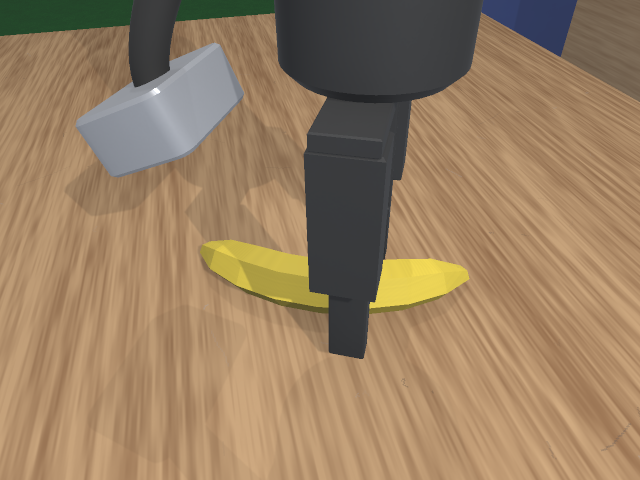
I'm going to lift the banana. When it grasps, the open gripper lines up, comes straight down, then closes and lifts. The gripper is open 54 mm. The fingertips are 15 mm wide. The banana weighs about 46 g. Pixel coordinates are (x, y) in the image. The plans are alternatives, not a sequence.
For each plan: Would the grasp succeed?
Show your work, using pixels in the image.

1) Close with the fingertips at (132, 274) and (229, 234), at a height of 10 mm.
Way in: clear.
The fingers overlap it by 4 mm from their tips.
They only catch its edge, so the first finger pushes it aside.
Answer: No

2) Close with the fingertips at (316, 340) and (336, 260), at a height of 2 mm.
Way in: clear.
The fingers overlap it by 20 mm from their tips.
Width at the pads: 26 mm
Once gripped, the pads press on it head-on.
Weight: about 46 g
Center of mass: (324, 278), 6 mm horizontally from the middle of where it's gripped
The pads can hold that.
Answer: Yes
